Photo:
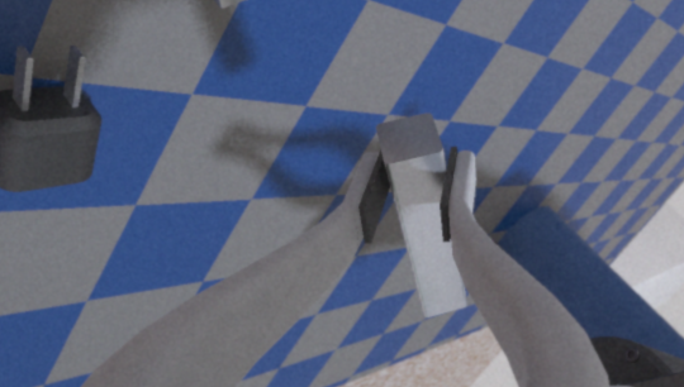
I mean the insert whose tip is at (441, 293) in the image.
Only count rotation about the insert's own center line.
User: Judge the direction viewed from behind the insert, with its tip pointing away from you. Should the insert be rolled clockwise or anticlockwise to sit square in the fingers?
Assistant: clockwise
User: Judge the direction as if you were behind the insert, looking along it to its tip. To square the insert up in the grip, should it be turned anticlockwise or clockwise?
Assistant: clockwise
